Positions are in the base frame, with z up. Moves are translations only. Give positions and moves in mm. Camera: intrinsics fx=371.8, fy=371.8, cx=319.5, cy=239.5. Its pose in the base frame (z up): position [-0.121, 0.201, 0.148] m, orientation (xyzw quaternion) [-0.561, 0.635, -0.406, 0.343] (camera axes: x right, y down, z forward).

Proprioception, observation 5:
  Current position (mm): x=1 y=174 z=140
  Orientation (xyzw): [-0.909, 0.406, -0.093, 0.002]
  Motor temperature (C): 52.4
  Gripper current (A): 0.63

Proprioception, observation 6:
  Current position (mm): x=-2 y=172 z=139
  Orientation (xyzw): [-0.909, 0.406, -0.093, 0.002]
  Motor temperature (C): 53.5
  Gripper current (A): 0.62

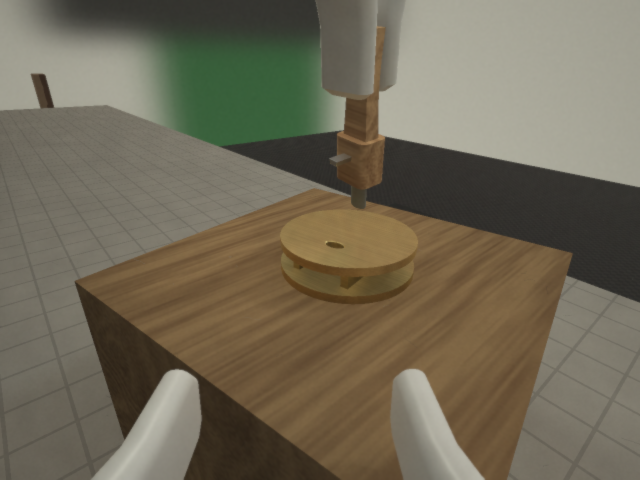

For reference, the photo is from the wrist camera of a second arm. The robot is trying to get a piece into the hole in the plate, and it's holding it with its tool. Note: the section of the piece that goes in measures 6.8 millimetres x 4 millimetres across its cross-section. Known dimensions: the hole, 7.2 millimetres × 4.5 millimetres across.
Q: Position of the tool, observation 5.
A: x=1 y=174 z=140
